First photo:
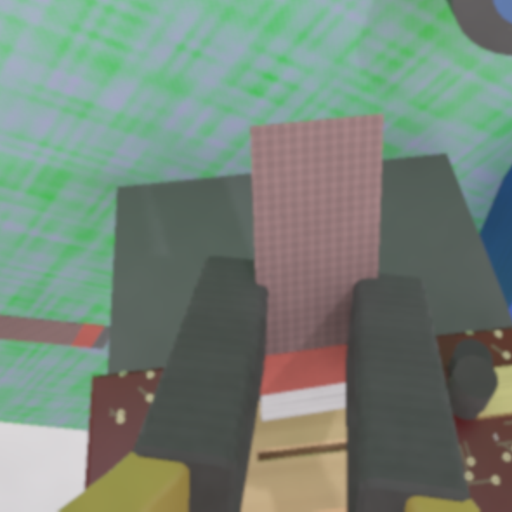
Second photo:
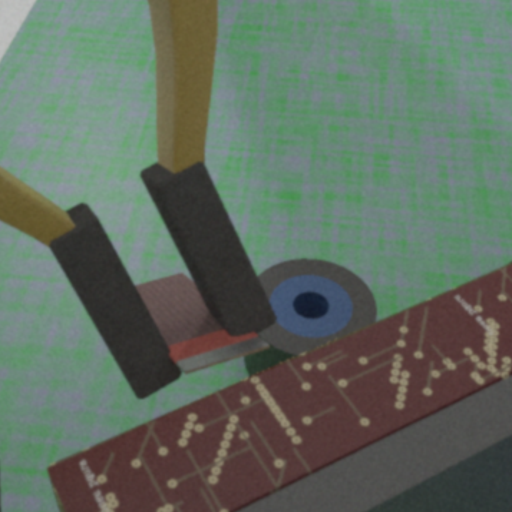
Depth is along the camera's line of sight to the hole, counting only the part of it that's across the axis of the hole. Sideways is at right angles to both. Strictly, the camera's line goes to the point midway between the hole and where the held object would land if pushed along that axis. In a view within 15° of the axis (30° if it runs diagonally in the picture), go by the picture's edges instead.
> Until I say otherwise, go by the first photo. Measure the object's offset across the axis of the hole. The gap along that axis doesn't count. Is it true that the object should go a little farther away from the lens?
No

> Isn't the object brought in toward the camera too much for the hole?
No

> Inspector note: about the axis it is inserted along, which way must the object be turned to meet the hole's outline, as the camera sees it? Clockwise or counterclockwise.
clockwise

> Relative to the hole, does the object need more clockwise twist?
Yes.

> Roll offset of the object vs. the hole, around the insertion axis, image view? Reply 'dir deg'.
ccw 4

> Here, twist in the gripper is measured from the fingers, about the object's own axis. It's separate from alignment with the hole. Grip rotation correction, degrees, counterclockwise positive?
-17°

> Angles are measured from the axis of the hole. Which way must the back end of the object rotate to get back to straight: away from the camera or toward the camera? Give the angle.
Toward the camera, 25°

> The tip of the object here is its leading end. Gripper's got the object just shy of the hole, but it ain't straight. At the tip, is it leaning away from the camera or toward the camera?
Toward

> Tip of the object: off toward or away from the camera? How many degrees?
Toward, 25°

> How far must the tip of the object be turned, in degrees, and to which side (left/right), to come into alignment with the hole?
5 degrees, left

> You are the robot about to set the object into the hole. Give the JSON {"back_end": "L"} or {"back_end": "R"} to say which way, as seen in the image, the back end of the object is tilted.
{"back_end": "L"}

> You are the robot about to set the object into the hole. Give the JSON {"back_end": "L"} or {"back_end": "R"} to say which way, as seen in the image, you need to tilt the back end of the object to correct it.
{"back_end": "R"}
